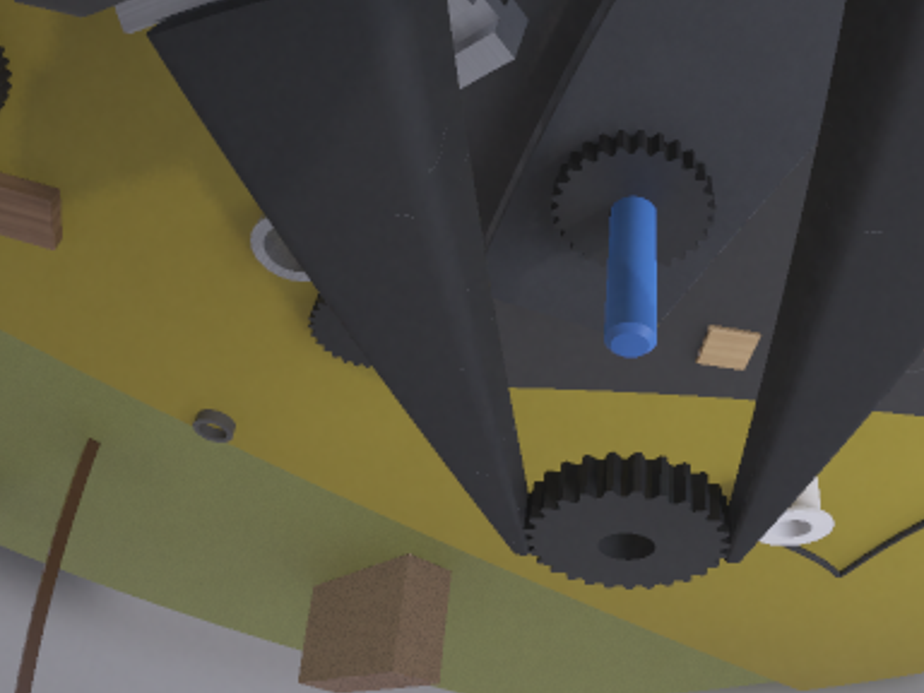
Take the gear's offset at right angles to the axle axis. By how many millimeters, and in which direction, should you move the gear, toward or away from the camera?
14.8 mm toward the camera

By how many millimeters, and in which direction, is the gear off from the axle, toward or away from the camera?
14.8 mm away from the camera

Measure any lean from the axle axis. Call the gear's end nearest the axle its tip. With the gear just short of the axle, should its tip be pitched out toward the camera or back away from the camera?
Out toward the camera

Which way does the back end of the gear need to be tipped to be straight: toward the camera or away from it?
The back end needs to be tipped away from the camera.
